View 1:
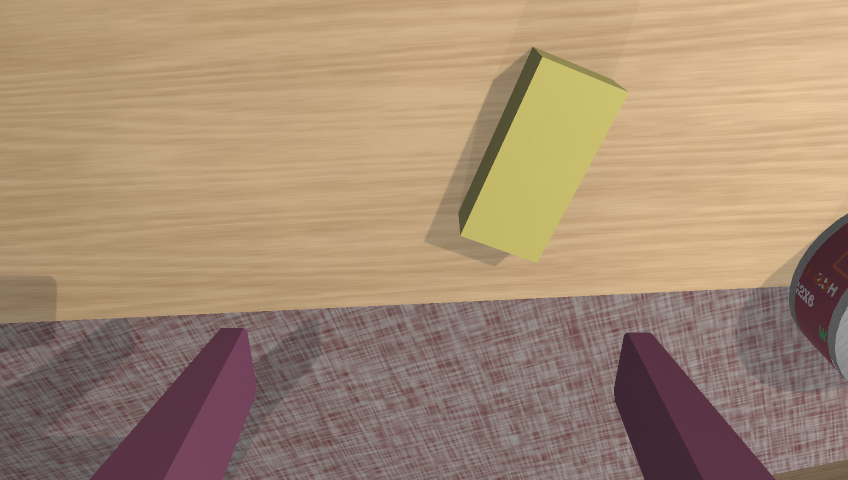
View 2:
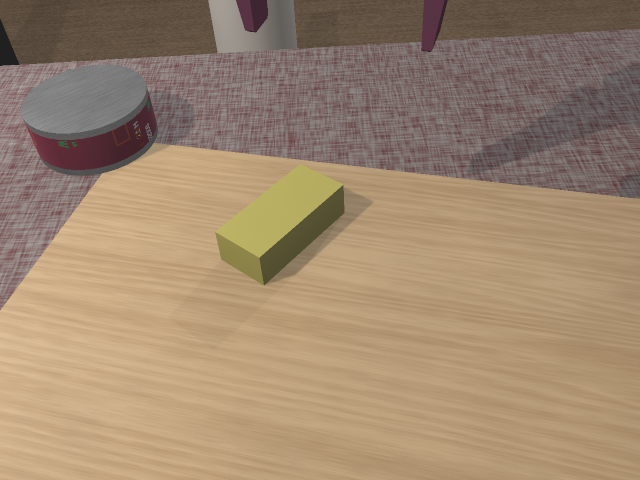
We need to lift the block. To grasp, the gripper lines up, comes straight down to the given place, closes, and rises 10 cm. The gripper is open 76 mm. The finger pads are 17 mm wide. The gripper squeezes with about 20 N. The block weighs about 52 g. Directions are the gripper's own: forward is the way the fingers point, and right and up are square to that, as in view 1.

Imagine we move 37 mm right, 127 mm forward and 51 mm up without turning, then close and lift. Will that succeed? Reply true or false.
false

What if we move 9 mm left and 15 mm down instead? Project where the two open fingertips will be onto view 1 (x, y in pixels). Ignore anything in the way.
(220, 411) and (567, 416)

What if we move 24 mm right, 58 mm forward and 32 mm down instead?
(390, 325) and (628, 328)

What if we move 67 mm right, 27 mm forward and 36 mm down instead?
(539, 402) and (817, 406)
